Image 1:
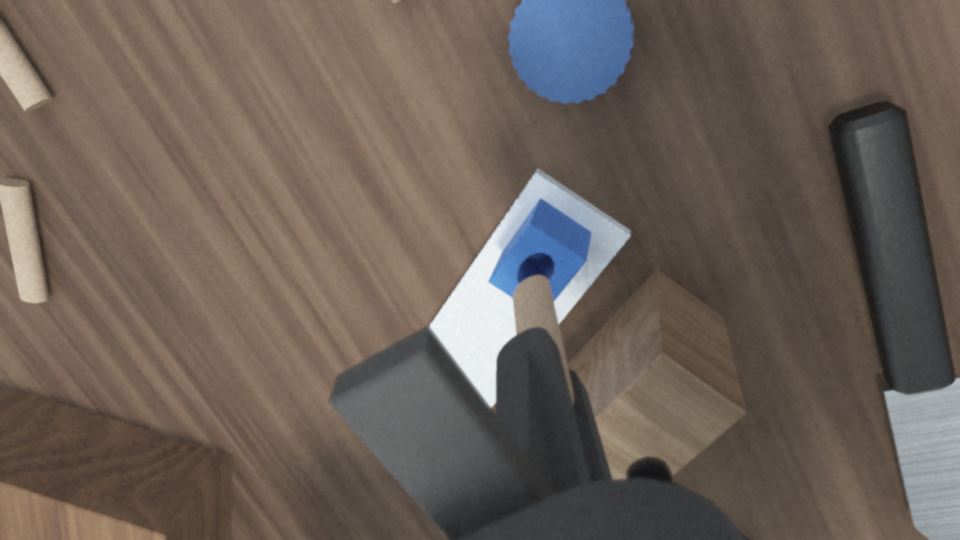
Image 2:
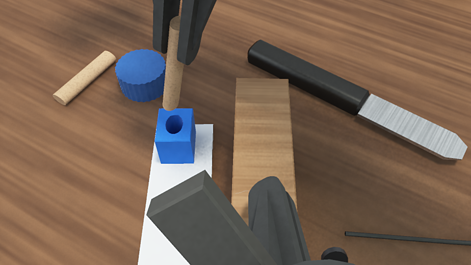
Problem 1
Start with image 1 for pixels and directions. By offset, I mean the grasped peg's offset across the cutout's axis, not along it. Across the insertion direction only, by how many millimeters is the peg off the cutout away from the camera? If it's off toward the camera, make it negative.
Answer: -1.6 mm

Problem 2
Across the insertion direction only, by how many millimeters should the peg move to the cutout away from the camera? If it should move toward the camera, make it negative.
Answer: +1.6 mm

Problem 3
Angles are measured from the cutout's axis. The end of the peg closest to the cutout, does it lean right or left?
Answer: It leans left.

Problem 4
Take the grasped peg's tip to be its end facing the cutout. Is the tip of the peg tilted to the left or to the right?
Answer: The tip is tilted to the left.

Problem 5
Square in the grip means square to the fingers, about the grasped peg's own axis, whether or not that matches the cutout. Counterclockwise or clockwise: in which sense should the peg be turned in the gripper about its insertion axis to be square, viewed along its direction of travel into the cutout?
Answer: Clockwise

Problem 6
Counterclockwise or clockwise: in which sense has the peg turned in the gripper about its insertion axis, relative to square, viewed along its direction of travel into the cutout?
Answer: Counterclockwise

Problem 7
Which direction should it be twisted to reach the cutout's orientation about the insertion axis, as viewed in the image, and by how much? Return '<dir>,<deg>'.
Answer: counterclockwise,13

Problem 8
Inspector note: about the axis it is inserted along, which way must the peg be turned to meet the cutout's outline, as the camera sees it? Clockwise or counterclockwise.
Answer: counterclockwise
